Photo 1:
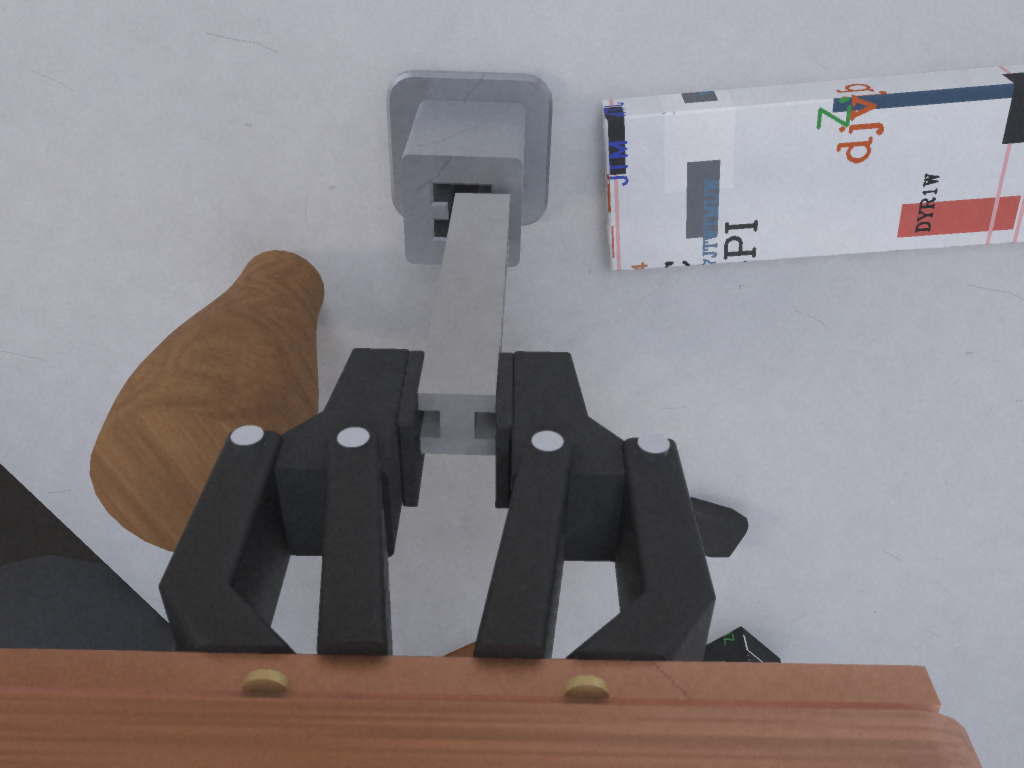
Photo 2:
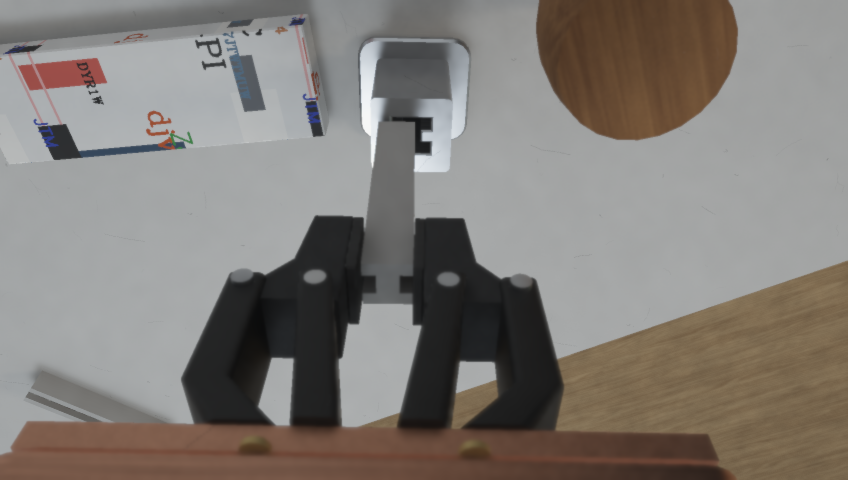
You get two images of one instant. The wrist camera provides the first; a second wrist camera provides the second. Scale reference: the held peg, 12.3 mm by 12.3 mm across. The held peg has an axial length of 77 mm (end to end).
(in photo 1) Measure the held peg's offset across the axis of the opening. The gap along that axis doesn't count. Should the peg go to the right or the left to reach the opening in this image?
The left

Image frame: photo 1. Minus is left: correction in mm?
-5 mm

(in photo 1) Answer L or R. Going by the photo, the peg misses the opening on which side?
R
